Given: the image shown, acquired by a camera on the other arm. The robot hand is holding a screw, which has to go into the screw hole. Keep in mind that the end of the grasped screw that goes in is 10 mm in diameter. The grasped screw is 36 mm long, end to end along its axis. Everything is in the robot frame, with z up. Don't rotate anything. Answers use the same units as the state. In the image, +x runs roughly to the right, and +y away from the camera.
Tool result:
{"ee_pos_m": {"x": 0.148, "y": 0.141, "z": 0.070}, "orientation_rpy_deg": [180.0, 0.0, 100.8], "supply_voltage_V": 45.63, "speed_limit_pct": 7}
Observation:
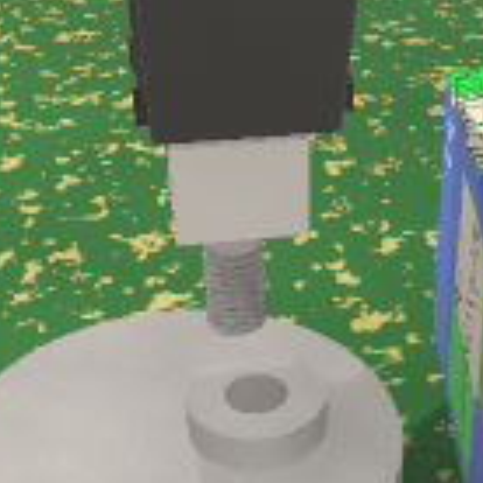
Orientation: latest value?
[180.0, 0.0, 100.8]
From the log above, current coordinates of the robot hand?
{"x": 0.148, "y": 0.141, "z": 0.070}
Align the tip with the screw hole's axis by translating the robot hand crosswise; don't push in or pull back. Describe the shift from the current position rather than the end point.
{"x": 0.003, "y": -0.002, "z": 0.000}
